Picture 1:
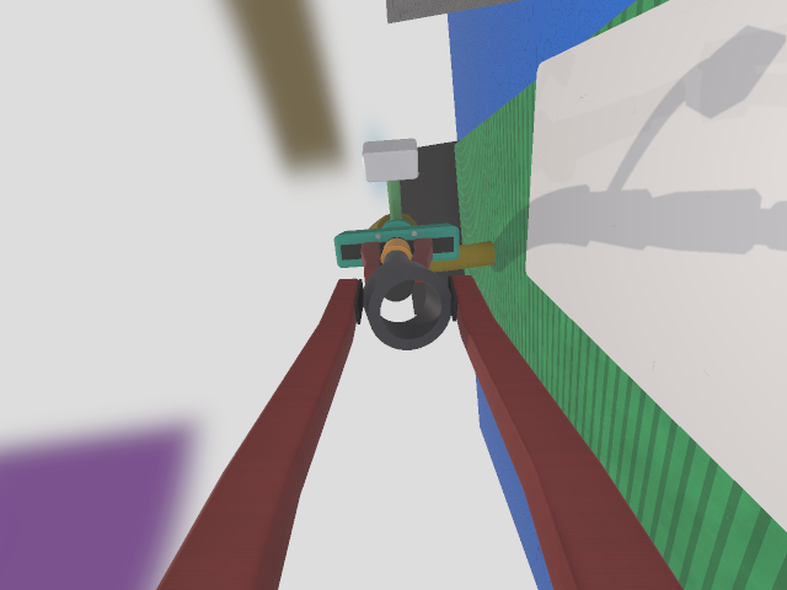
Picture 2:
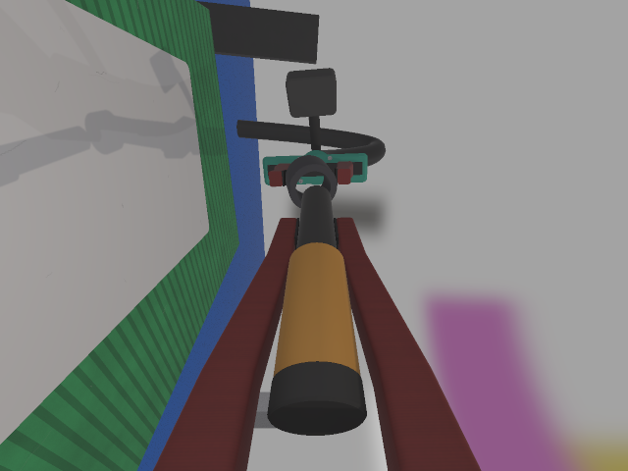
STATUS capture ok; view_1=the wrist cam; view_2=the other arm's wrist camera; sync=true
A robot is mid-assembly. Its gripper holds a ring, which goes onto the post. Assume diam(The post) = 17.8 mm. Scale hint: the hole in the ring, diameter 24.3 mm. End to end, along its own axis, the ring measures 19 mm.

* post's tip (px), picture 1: (395, 285)
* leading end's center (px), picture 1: (400, 296)
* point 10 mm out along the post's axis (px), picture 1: (395, 291)
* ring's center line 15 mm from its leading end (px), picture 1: (408, 306)
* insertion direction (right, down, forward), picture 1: [-0.01, -0.30, 0.95]
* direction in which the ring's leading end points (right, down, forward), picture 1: [-0.23, -0.27, 0.93]
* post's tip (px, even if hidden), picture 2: (316, 197)
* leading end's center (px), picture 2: (313, 188)
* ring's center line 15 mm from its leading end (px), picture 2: (309, 180)
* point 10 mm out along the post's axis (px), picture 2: (316, 190)
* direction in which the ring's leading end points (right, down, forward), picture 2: [0.24, 0.57, -0.79]
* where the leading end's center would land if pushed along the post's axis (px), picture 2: (313, 198)
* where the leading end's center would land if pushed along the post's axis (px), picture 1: (400, 287)

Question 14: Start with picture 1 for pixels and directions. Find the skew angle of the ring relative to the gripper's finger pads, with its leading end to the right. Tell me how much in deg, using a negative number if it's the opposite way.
-14

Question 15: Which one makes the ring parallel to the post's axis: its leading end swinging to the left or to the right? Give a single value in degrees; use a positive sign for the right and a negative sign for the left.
13

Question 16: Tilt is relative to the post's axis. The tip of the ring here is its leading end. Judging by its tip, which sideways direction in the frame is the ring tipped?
Left

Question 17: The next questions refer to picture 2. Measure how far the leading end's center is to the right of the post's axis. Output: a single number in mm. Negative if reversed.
-2.0

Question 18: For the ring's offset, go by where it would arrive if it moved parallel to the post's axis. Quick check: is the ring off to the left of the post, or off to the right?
It's off to the left.
